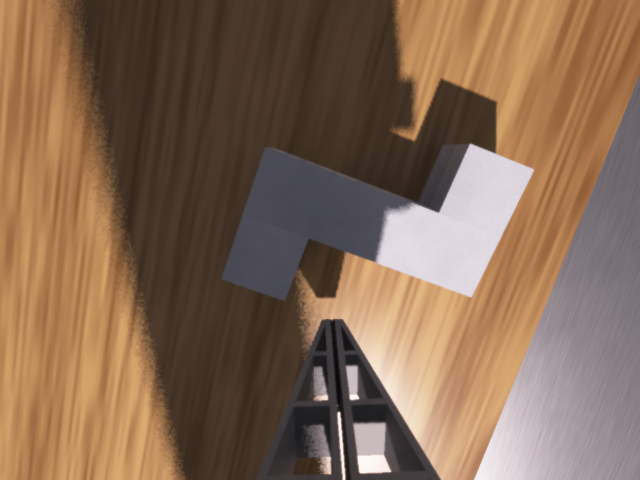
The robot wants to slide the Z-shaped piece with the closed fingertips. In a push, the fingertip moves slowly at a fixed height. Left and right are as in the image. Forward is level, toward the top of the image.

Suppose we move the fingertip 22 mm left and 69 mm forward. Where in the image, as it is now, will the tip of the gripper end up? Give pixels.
(271, 155)

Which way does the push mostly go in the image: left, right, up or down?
up

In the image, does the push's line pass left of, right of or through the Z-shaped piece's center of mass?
Left of it

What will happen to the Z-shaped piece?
It slides, and turns clockwise by about 40° (seen from above).

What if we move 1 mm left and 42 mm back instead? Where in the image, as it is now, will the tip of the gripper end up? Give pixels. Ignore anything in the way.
(329, 426)

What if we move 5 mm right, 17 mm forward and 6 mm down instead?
(343, 288)

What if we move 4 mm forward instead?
(332, 327)
